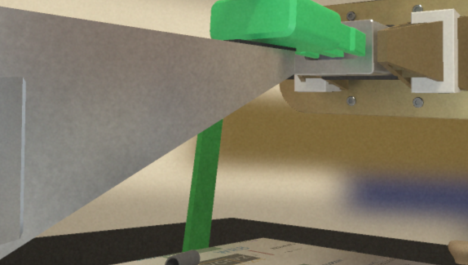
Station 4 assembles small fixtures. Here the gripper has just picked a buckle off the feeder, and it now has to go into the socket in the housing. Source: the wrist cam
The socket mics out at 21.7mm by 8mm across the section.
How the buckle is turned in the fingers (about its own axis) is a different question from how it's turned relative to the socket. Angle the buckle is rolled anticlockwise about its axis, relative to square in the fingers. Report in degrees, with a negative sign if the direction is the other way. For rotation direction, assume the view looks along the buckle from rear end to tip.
0

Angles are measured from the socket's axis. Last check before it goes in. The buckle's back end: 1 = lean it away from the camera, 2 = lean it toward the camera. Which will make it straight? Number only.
2

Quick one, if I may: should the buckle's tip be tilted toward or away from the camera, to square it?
Away

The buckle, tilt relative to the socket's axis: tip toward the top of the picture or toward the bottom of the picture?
down

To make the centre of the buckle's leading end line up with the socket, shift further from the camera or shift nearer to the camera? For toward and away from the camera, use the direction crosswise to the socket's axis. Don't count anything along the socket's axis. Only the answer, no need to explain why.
further

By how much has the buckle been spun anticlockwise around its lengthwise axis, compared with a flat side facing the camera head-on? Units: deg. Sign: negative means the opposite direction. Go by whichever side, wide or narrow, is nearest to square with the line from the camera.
+19
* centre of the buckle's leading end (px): (338, 46)
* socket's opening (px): (330, 48)
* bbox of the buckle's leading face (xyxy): [313, 33, 365, 58]
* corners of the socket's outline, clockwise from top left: (304, 38), (358, 35), (358, 58), (304, 60)
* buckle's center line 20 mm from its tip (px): (304, 35)
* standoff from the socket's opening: 11 mm
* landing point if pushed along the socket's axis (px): (352, 49)
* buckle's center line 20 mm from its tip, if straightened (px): (306, 39)
